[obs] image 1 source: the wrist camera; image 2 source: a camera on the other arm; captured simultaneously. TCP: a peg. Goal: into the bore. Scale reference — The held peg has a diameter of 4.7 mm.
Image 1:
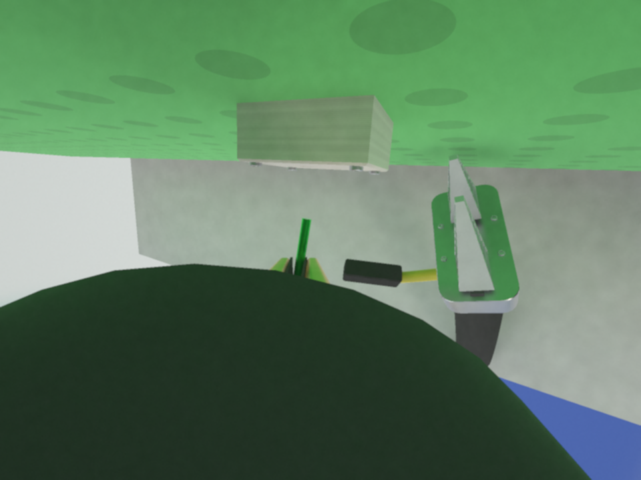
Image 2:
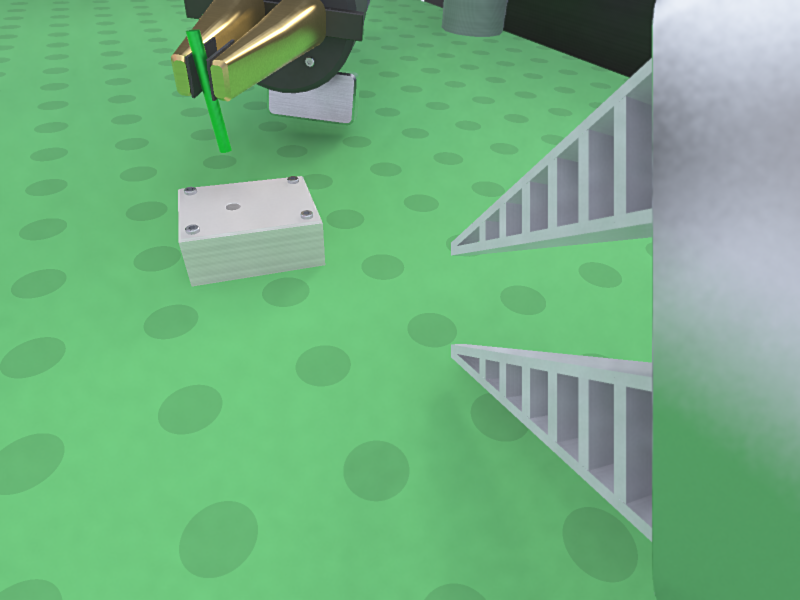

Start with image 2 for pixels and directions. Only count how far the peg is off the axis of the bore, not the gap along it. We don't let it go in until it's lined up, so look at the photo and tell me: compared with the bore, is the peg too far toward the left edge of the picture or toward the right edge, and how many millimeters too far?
Toward the right edge, 1.3 mm
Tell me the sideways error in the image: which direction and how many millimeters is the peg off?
Right, 1.3 mm
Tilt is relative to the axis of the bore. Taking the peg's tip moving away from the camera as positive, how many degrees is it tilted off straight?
-5°
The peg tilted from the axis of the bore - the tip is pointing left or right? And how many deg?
4 degrees right
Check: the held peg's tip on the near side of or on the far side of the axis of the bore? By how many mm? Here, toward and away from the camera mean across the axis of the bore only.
0.2 mm to the far side
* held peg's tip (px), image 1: x=306, y=218
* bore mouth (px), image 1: x=306, y=166
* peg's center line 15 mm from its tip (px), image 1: x=302, y=248
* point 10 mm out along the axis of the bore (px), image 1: x=305, y=188
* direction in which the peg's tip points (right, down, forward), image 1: [0.16, -0.97, -0.17]
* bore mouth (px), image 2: x=232, y=206
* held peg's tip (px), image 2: x=225, y=150
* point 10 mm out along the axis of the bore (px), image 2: x=228, y=184
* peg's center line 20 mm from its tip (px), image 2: x=211, y=97
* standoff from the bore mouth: 24.4 mm
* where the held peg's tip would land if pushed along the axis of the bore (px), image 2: x=236, y=205
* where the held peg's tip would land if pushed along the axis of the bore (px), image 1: x=309, y=166
